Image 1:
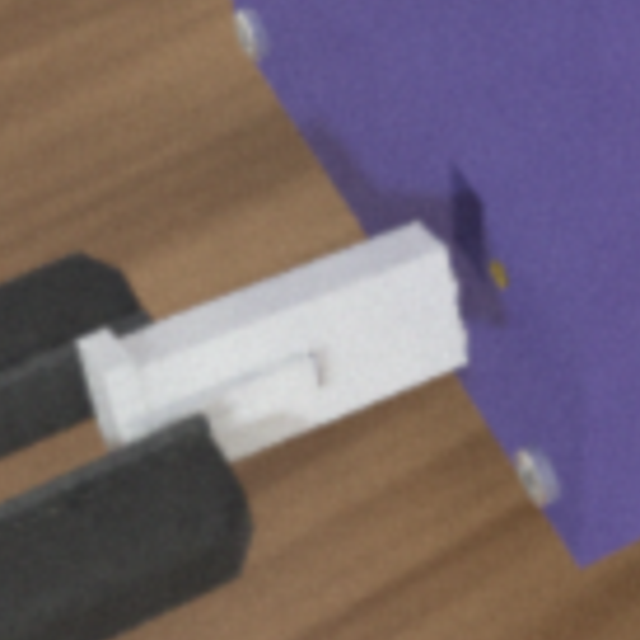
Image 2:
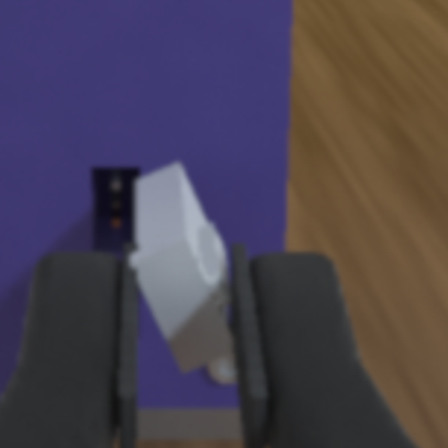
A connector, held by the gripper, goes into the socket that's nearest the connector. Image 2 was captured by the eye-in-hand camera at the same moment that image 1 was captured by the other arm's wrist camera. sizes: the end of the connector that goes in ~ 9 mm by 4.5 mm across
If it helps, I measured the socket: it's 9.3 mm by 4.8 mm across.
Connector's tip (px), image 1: [445, 290]
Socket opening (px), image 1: [467, 221]
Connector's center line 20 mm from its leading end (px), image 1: [169, 402]
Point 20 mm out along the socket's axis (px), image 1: [203, 333]
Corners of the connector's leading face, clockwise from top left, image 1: [420, 221], [449, 245], [470, 360], [441, 334]
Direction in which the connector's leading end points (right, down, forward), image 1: [0.84, -0.33, 0.43]
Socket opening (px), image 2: [115, 210]
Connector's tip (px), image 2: [176, 211]
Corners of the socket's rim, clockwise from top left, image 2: [91, 166], [140, 166], [140, 253], [92, 253]
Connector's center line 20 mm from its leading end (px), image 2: [183, 288]
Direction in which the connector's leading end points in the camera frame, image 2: [-0.01, -0.23, 0.97]
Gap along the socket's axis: 4.7 mm
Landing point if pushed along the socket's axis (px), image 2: [175, 193]
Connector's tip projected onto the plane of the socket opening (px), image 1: [507, 263]
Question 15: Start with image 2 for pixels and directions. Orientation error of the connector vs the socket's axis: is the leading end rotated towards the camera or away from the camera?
Away
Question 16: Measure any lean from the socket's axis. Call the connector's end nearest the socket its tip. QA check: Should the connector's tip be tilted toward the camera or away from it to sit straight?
The tip should be tilted 3° toward the camera.
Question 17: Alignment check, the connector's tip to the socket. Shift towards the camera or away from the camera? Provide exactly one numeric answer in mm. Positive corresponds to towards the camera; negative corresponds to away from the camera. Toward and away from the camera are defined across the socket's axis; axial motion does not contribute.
-1.8
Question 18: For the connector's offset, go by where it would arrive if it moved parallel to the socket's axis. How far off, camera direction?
1.8 mm too close to the camera.
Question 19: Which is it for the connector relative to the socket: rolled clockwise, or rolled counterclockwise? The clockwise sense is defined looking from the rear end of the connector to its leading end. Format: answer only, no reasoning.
Counterclockwise
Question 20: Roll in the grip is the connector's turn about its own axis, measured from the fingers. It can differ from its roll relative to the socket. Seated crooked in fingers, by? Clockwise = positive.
-24°
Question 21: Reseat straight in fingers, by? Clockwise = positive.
+24°
